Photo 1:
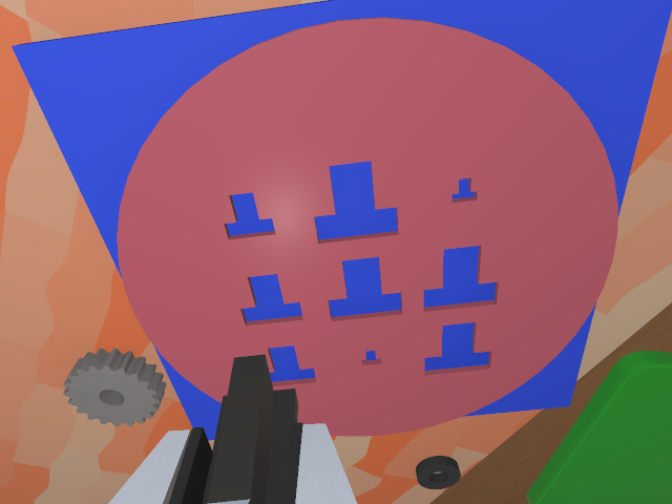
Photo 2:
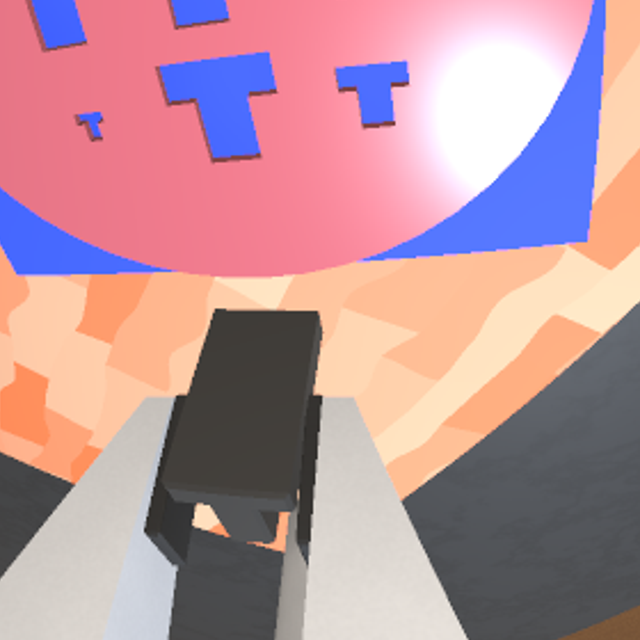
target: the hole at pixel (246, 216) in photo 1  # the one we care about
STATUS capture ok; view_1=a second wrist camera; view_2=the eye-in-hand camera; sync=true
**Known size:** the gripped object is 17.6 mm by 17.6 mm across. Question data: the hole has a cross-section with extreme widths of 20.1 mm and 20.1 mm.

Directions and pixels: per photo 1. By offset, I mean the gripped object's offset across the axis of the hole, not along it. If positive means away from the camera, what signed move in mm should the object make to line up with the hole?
+6 mm
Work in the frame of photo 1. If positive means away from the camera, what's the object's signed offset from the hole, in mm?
-6 mm
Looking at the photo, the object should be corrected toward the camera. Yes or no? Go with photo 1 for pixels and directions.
No
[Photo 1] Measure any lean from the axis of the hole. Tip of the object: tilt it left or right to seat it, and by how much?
Right by 2.0°
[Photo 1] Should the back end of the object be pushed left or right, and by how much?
Left, 2.0°
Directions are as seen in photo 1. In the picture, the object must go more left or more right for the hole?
More left
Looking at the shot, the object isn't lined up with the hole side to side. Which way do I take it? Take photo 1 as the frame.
Left
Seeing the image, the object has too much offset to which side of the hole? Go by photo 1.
The right
